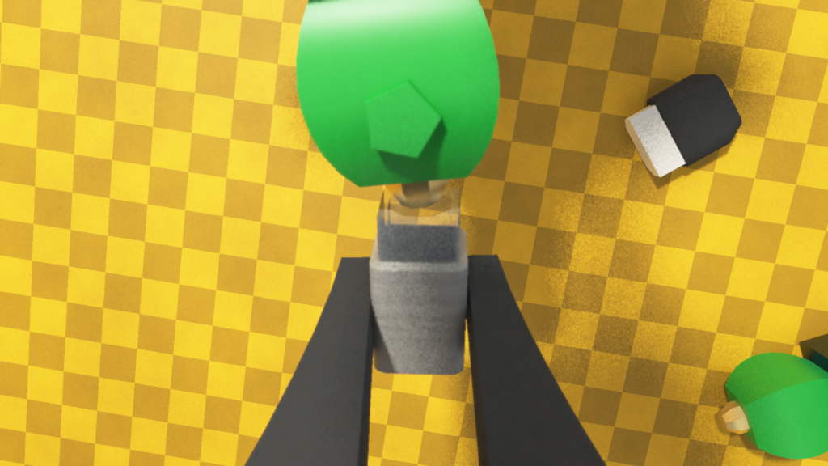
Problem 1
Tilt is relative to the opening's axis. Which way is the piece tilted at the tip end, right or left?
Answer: Right
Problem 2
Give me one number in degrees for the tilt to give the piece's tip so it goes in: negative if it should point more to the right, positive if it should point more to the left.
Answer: +6°
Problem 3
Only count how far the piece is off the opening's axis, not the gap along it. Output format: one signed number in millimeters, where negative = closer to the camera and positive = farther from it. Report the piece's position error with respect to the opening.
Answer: -1.6
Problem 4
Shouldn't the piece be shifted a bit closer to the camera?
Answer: No
